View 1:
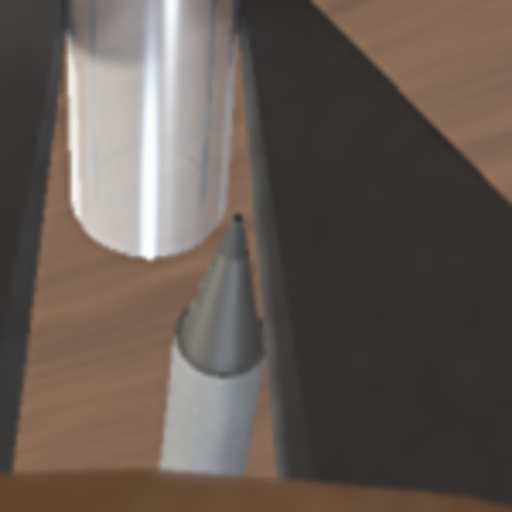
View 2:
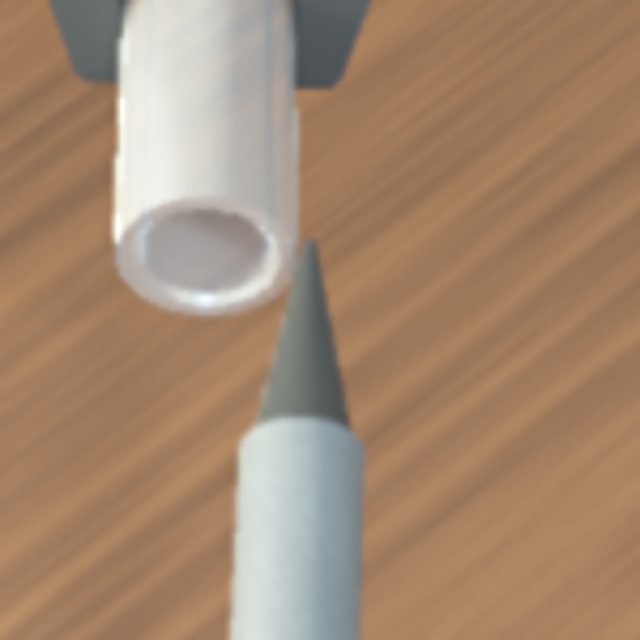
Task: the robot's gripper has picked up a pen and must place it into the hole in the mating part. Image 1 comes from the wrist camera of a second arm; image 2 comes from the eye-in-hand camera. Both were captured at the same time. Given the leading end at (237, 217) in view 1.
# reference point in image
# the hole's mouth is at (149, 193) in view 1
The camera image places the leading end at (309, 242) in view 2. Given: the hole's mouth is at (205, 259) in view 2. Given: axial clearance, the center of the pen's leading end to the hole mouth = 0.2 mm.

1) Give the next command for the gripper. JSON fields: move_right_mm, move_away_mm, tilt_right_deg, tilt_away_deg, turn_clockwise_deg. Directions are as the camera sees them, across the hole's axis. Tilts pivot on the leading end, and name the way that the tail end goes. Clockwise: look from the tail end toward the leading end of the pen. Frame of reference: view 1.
{"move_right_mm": -9.2, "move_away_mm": 2.3, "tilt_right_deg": 2, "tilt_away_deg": -1, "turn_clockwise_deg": 0}

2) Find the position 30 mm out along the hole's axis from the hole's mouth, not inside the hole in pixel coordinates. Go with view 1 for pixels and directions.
(146, 364)

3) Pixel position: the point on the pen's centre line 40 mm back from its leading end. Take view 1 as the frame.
(208, 429)

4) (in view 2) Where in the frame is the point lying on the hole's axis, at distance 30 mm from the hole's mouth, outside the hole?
(201, 559)

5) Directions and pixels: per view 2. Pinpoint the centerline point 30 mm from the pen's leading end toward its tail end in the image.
(298, 549)

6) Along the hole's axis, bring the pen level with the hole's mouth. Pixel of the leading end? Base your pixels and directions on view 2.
(309, 240)

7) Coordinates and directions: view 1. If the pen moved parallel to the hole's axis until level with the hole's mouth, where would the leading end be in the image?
(237, 216)
